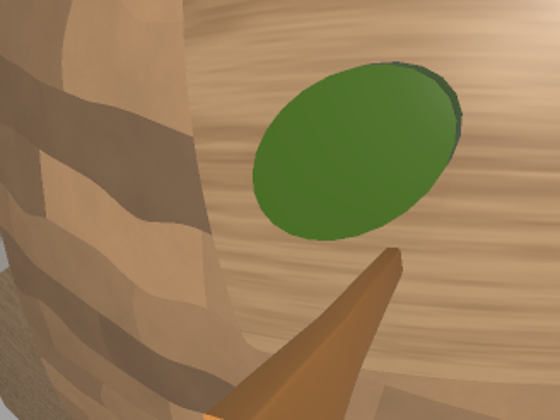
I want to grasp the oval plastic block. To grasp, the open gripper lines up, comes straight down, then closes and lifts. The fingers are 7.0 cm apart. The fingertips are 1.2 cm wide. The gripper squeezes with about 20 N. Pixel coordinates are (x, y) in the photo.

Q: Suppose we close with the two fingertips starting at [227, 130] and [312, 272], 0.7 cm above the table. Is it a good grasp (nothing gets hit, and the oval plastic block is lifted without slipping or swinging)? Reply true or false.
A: false
